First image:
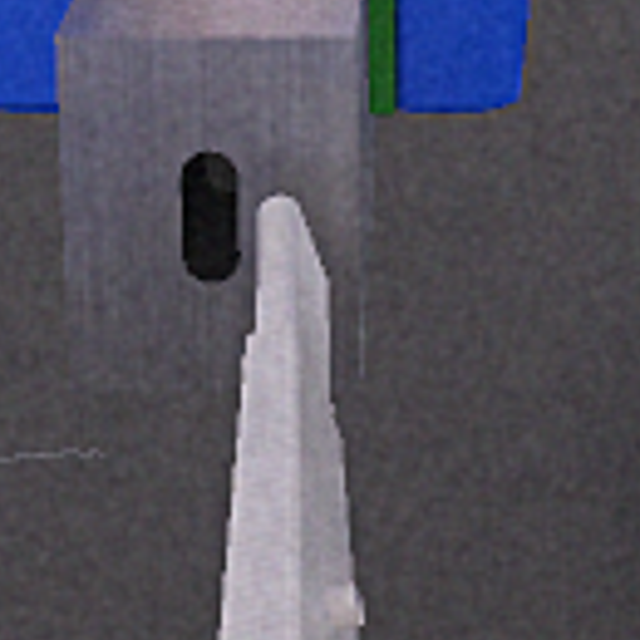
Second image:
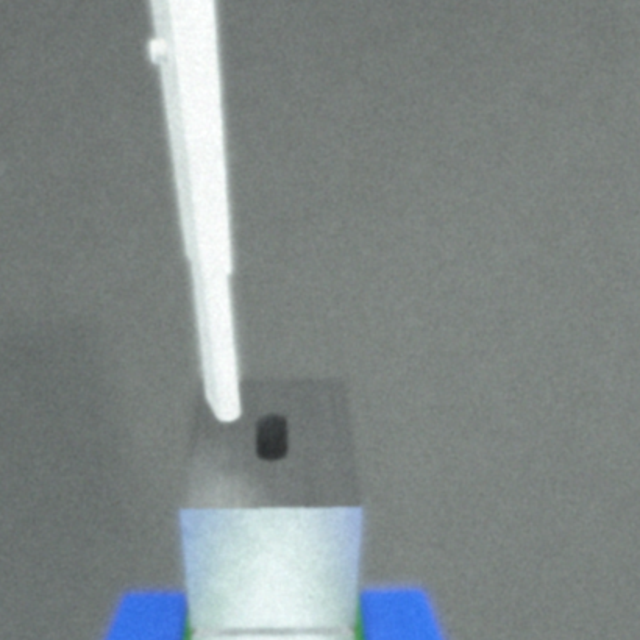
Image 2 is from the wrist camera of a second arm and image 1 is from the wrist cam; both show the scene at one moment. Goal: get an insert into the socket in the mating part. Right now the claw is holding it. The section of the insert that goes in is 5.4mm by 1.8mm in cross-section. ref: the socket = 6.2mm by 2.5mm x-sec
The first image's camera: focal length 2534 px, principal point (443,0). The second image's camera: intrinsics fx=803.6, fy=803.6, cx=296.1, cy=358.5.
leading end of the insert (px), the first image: (293,247)
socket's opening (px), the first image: (210,217)
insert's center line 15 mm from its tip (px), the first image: (294,441)
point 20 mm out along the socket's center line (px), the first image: (162,415)
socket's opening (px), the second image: (271,436)
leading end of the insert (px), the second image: (222,405)
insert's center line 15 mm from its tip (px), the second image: (202,215)
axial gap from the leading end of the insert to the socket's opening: 3 mm
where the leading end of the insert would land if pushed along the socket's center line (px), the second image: (224,434)
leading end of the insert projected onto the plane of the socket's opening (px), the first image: (296,222)

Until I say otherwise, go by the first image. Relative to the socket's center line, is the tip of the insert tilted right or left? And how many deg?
5 deg left

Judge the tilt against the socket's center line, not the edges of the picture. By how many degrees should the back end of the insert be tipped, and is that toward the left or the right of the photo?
5°, toward the left.

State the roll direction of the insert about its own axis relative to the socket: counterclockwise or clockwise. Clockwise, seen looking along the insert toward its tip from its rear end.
counterclockwise

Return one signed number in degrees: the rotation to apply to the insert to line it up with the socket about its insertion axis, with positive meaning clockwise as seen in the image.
17

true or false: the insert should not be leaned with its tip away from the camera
false

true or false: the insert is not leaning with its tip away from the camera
true
